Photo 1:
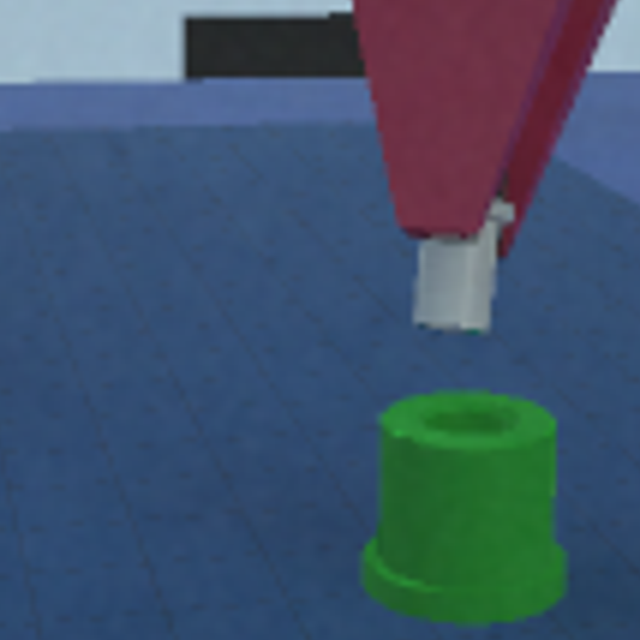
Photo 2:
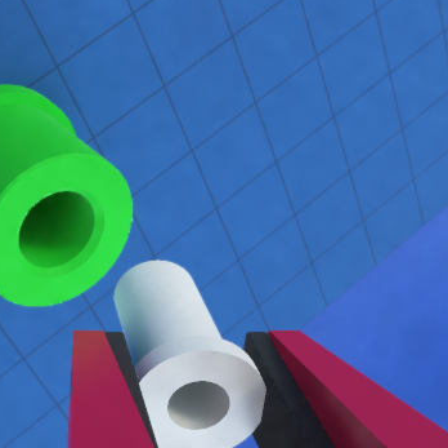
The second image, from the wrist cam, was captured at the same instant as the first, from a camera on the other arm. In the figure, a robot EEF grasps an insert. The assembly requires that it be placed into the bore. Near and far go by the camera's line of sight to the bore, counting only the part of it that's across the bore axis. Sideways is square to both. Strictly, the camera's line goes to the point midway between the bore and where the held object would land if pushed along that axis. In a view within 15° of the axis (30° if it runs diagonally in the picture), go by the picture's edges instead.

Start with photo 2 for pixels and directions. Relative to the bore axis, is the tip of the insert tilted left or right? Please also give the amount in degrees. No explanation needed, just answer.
16 deg right
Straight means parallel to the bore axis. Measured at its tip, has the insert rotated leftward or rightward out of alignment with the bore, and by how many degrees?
Rightward, 16°
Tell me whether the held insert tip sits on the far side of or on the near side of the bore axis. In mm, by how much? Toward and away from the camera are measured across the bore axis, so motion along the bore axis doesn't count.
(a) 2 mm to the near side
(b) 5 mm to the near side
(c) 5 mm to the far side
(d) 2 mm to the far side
c
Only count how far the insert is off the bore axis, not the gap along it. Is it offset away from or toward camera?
Away
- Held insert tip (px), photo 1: (450, 329)
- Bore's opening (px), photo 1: (469, 417)
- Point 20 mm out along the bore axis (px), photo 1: (473, 276)
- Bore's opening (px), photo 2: (60, 233)
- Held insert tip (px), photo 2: (154, 294)
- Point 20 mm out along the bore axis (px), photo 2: (144, 326)
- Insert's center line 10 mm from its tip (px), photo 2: (177, 353)
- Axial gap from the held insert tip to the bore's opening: 14 mm
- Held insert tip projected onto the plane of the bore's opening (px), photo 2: (96, 236)
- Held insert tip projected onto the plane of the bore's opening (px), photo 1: (447, 429)
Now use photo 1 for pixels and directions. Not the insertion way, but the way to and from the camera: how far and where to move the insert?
5 mm farther from the camera
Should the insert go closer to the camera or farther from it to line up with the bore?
Farther
